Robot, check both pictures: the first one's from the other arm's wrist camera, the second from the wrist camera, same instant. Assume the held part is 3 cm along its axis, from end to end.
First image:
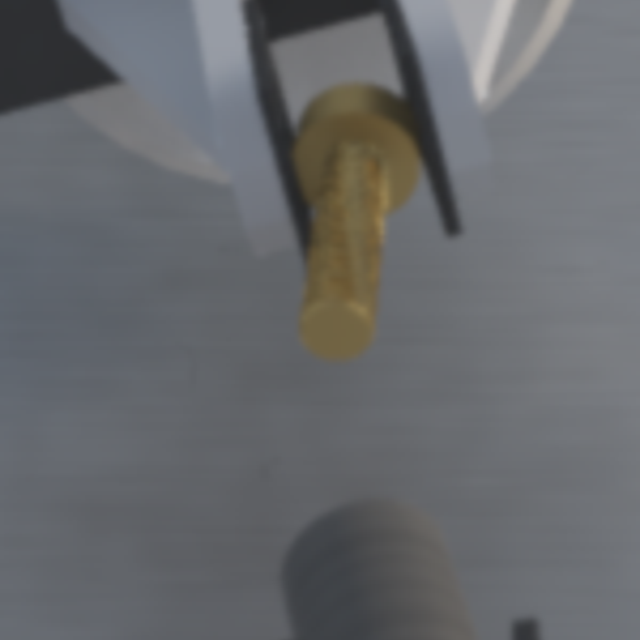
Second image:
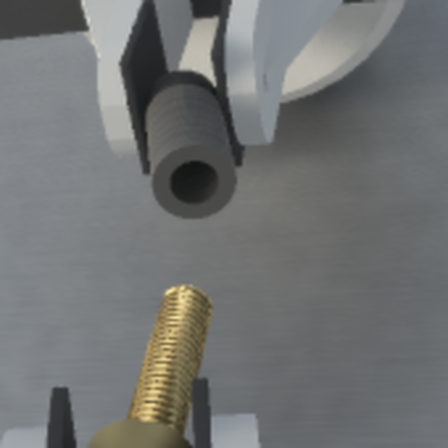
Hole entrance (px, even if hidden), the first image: (364, 567)
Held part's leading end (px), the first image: (336, 332)
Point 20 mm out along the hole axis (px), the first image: (313, 387)
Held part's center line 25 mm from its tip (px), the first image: (356, 161)
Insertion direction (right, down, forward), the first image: [0.26, 0.41, -0.87]
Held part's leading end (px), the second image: (187, 305)
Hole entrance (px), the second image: (194, 182)
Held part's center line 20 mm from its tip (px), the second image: (152, 435)
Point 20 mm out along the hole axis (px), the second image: (208, 271)
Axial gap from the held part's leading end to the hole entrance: 26 mm
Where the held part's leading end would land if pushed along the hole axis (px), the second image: (173, 185)
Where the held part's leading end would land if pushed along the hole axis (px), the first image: (405, 554)

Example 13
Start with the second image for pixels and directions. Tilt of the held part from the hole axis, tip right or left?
Right

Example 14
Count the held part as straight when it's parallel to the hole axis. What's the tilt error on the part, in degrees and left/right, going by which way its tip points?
14° right

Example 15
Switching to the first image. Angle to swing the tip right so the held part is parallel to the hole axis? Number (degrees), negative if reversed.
+14

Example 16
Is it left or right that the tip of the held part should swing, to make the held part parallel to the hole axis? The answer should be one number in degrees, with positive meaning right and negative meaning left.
+14
